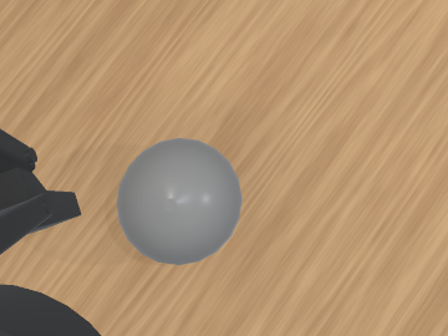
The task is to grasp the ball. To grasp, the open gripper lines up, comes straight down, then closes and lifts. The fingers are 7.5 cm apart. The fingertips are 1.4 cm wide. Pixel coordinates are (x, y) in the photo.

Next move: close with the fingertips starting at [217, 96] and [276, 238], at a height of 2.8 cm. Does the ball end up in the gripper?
No
